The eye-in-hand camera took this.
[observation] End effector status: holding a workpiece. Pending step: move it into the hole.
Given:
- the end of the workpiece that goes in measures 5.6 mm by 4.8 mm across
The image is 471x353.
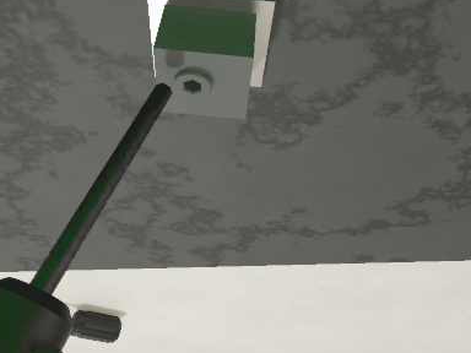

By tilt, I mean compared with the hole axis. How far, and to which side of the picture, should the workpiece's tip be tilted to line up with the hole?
16° to the left
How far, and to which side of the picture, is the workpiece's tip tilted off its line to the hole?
16° to the right
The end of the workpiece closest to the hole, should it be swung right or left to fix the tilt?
It should be swung left.
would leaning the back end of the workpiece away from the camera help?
no
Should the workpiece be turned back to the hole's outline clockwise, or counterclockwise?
clockwise
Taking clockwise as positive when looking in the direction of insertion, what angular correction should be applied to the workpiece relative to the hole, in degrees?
10°
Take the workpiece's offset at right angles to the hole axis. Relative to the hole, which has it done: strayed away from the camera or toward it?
toward
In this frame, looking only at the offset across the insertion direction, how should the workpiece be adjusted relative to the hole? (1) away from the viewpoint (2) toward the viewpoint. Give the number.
1
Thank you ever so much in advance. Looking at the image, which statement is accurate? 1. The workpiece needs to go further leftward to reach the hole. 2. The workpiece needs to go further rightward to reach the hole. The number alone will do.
2
